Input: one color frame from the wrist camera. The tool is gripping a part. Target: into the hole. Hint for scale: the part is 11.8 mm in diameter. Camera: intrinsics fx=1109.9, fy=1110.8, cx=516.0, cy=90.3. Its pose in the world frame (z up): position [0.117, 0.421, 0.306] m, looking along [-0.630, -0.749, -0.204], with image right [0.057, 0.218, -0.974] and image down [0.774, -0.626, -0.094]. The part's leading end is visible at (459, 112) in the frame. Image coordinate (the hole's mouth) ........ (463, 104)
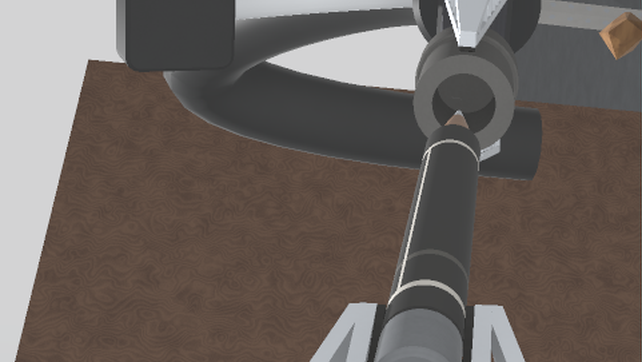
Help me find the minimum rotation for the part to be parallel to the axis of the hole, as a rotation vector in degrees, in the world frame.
[0, 0, 2]

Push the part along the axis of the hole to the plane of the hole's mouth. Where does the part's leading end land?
(462, 89)

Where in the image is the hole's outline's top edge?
(463, 73)

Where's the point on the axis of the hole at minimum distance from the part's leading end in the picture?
(460, 129)

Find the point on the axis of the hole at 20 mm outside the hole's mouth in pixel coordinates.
(461, 124)

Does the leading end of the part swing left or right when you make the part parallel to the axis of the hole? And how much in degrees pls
left, 1 degree

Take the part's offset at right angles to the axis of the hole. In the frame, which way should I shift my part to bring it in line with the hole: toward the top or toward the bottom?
bottom

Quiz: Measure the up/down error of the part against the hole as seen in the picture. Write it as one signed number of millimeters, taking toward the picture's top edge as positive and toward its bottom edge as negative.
+4.1 mm

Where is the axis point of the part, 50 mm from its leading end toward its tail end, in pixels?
(447, 186)

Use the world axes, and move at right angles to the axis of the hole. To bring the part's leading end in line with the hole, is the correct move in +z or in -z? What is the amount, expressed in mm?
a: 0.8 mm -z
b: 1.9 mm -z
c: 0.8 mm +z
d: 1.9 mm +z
a

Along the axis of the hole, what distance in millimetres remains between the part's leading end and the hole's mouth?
Unclear when looking along the axis: probably 3 to 33 mm. A look from the side would help.

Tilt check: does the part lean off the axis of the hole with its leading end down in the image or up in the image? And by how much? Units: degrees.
up, 2 degrees
